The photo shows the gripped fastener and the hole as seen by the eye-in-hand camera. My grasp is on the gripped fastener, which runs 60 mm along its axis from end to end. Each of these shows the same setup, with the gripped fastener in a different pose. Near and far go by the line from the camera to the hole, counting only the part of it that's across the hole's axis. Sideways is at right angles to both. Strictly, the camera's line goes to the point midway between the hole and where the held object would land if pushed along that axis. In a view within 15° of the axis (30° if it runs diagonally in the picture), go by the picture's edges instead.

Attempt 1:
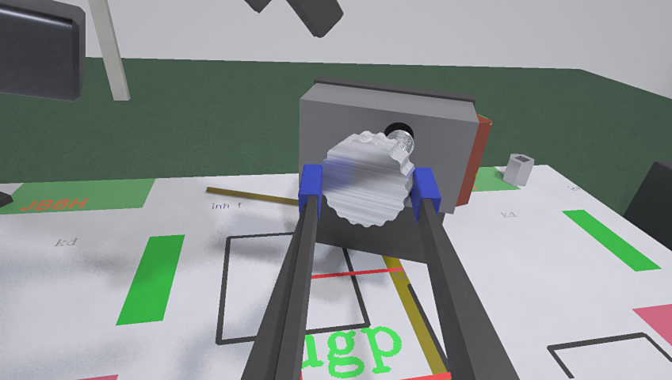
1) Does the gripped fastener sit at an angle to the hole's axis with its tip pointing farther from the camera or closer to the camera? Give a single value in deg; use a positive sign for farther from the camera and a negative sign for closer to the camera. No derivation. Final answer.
4
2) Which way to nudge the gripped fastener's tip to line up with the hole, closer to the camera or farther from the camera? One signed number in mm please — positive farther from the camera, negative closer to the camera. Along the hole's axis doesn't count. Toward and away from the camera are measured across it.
1.1
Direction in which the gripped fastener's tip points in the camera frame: [0.41, -0.38, 0.83]

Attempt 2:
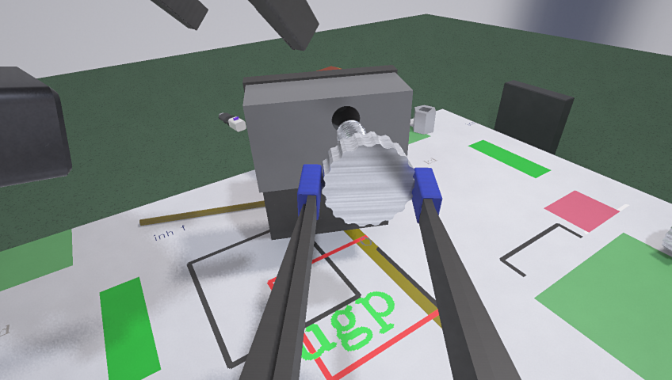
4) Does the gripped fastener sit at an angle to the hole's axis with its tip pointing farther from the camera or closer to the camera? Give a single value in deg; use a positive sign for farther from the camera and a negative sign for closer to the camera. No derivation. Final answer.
5
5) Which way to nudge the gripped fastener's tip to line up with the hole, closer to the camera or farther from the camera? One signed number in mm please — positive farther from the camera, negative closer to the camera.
3.1
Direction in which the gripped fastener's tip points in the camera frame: [-0.09, -0.50, 0.86]
